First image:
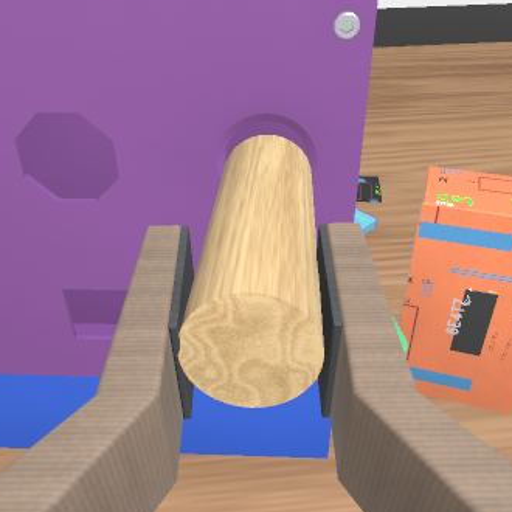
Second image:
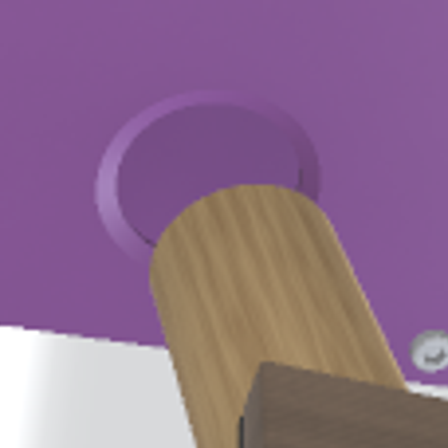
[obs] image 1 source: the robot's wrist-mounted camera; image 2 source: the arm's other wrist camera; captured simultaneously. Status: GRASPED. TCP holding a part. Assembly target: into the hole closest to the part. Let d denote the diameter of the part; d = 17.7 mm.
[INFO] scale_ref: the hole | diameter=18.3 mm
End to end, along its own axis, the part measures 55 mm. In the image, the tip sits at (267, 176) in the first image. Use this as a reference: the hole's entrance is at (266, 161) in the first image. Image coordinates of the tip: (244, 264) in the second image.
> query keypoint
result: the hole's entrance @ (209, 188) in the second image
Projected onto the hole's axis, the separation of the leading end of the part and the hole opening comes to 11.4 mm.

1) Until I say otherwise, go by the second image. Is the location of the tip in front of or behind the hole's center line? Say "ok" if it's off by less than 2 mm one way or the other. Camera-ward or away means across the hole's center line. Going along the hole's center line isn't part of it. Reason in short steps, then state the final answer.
The second image: tip at (244, 264), hole at (209, 188)
The first image: tip at (267, 176), hole at (266, 161)
Let g be the gap along the axis, d the offset away from the second image's camera, and s the offset to the right in the second image
s ≈ 1.9 mm
In the second image it looks 7.5 mm out along the axis: 0.55 g + 0.83 d - 0.01 s = 7.5
In the first image it looks 3.1 mm out along the axis: 0.45 g - 0.4 d - 0.8 s = 3.1
Solving: g = 11.5 mm, d = 1.4 mm
=> ok
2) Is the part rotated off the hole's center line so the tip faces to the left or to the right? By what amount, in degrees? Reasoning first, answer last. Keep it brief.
Tip at (244, 264)
10 mm back along its center line: (269, 331)
If it were straight, that would be at (257, 332)
The difference has a component of 11.3 px to the right
At about 11.52 px/mm, that's 11.3 / 11.52 = 1.0 mm
Its tail end leans asin(1.0 / 10) = 6° that way, so its tip points to the left
=> 6 degrees left
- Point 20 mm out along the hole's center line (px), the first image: (263, 208)
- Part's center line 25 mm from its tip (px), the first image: (261, 235)
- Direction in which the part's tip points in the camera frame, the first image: [0.07, -0.49, 0.87]
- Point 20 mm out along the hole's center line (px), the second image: (232, 313)
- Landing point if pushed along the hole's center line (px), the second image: (230, 196)
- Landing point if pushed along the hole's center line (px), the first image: (268, 151)
